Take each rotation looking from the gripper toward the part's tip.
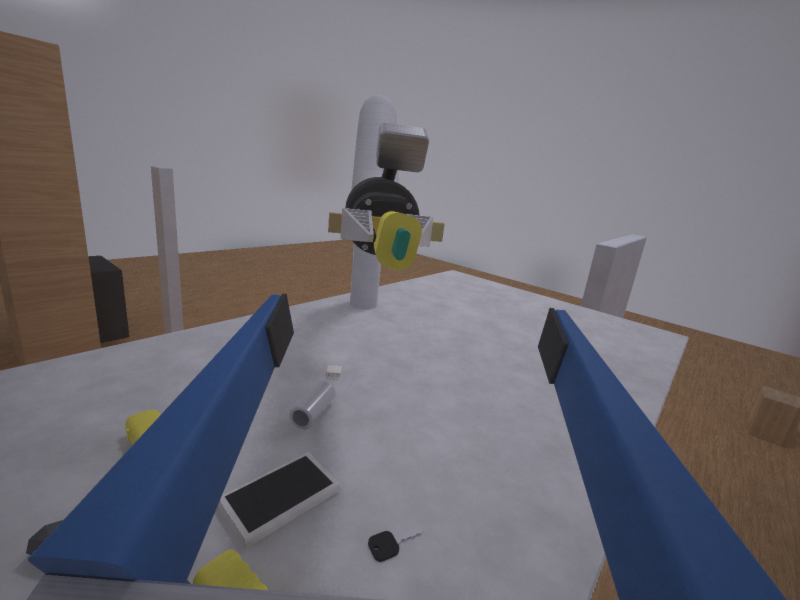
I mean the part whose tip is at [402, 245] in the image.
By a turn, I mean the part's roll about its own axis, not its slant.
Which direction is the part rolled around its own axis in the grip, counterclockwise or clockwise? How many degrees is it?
10° counterclockwise
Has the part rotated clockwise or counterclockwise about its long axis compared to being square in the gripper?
Counterclockwise
